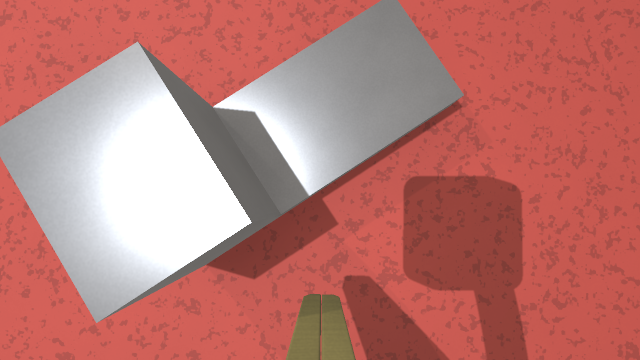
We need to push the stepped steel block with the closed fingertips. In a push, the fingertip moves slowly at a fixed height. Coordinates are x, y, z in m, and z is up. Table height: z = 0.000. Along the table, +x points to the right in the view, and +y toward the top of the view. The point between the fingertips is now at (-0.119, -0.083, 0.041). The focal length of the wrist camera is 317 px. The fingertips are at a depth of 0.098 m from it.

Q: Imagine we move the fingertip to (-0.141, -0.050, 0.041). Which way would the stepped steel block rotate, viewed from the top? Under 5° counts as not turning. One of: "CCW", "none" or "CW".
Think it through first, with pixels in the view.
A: The push goes from (321, 300) to (252, 195).
In the view, it goes mostly up.
The center of mass is at (239, 156). Projected to the push's height, it's at (226, 149).
The push's line passes through the center of mass.
Pushing up, through the center of mass, slides it with almost no turn.
Answer: none

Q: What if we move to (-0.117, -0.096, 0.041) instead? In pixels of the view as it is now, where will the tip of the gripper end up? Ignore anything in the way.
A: (328, 344)
